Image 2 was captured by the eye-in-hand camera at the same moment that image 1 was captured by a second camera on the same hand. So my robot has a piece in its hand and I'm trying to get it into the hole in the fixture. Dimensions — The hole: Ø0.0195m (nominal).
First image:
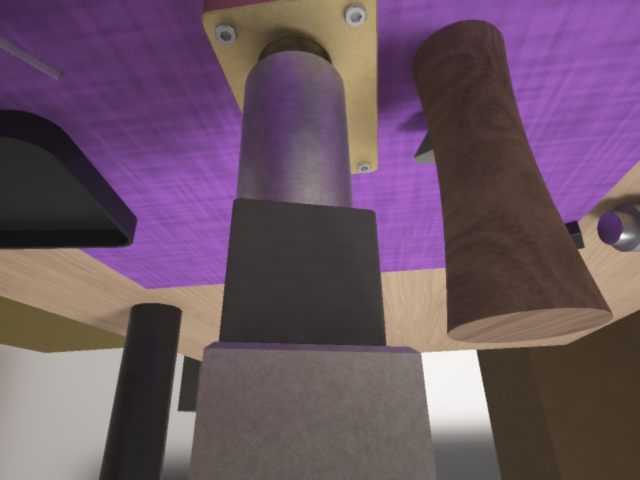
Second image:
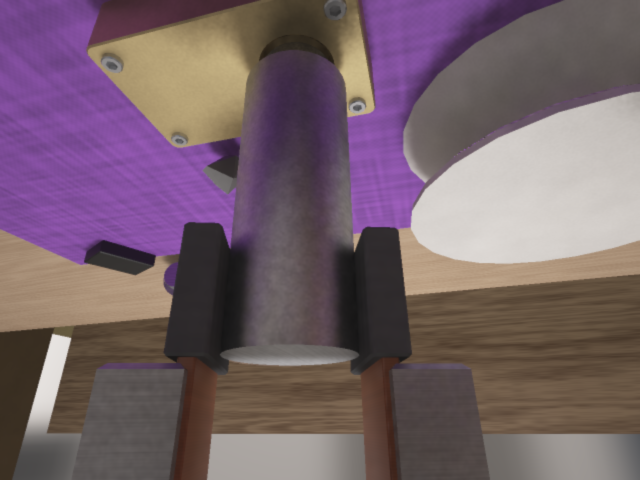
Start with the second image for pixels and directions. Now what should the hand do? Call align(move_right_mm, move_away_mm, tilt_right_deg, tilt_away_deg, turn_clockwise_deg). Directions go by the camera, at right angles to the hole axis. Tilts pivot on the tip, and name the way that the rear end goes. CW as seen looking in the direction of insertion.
align(0.0, 0.0, 0, 0, 0)
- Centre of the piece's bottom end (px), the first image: (295, 72)
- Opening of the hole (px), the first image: (295, 69)
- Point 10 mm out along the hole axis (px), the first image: (295, 96)
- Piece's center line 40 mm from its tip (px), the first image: (295, 193)
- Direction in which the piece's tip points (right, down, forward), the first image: [-0.03, -0.90, 0.43]
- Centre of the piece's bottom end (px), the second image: (296, 70)
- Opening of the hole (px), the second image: (296, 68)
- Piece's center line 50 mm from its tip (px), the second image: (293, 232)
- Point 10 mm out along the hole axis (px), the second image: (296, 95)
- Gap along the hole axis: 1.0 mm
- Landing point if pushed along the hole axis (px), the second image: (296, 68)
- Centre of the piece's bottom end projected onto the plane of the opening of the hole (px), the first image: (295, 69)
